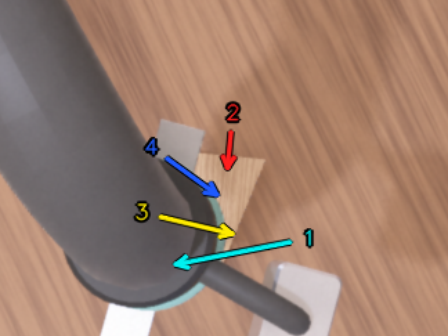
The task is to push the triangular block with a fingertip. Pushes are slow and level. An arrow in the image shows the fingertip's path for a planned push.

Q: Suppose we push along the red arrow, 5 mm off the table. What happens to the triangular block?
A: It slides along with almost no turn.
